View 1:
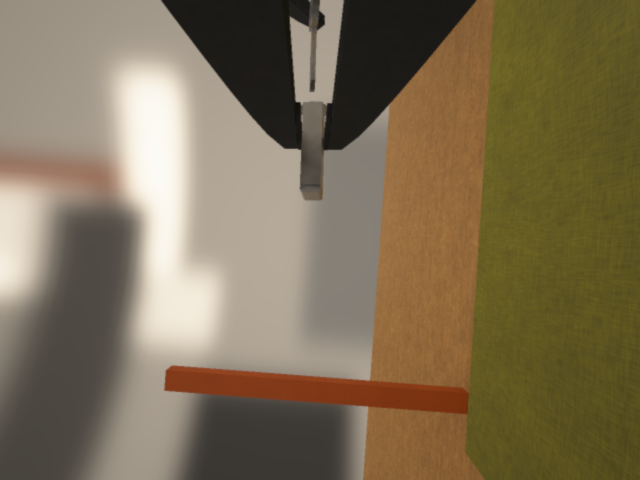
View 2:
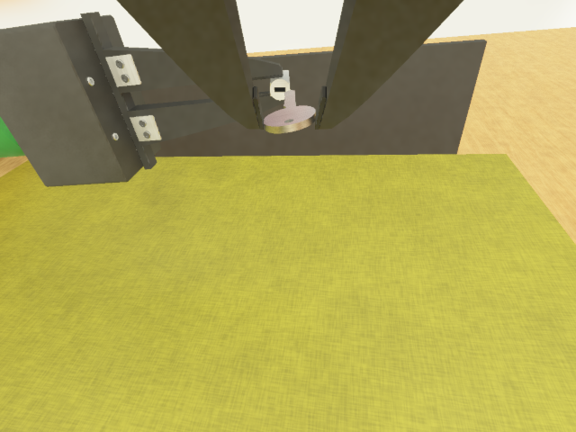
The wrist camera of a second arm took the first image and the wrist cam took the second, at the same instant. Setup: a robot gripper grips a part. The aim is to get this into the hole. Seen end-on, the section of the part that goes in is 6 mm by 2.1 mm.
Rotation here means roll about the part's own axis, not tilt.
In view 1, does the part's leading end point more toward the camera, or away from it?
toward
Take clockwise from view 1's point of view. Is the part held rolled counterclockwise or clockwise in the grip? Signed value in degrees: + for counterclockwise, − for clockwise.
-11
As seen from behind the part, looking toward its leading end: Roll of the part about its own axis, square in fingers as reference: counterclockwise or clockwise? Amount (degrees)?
counterclockwise, 11°
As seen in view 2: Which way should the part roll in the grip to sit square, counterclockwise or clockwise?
clockwise
